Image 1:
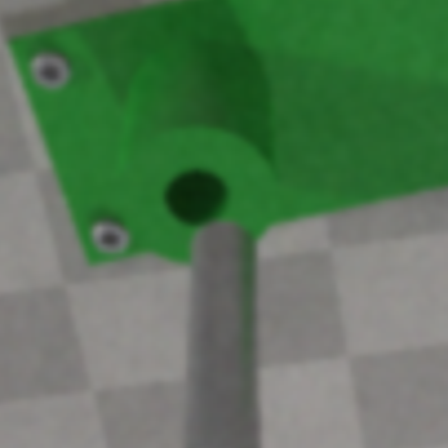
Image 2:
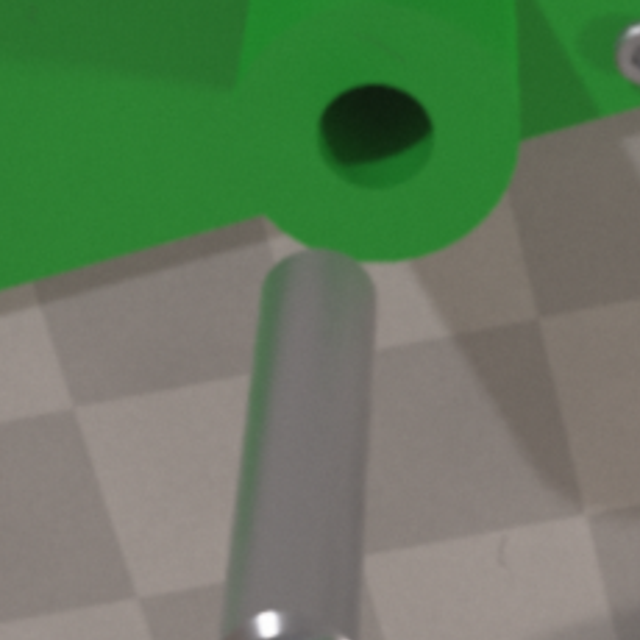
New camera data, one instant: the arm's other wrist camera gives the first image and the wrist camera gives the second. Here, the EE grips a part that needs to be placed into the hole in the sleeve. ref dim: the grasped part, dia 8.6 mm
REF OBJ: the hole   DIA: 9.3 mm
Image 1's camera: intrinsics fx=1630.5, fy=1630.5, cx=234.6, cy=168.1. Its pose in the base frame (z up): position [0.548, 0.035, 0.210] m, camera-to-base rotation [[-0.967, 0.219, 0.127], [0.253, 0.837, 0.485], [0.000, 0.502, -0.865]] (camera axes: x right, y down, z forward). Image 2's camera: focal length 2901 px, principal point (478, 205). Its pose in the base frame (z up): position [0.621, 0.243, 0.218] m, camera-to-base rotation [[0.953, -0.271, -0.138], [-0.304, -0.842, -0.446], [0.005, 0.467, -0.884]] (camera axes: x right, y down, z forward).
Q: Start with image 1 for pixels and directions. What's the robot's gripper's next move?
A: Shift the part 4 mm to the left and 4 mm further from the camera. Then push it straight in.
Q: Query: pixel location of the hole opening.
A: (197, 197)
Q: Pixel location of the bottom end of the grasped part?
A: (223, 246)
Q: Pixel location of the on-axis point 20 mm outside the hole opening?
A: (193, 277)
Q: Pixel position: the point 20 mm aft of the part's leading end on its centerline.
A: (222, 337)
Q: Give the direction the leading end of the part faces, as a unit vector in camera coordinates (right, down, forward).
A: [0.00, -0.50, 0.87]
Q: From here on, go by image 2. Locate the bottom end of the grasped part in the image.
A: (319, 294)
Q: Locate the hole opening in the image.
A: (375, 136)
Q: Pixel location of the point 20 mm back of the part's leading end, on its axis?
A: (306, 441)
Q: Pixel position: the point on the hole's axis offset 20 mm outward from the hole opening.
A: (368, 260)
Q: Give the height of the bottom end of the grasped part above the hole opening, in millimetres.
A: 18
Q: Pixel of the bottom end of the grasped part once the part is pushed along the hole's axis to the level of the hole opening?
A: (329, 180)
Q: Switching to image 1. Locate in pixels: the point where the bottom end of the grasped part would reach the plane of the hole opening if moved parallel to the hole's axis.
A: (224, 175)
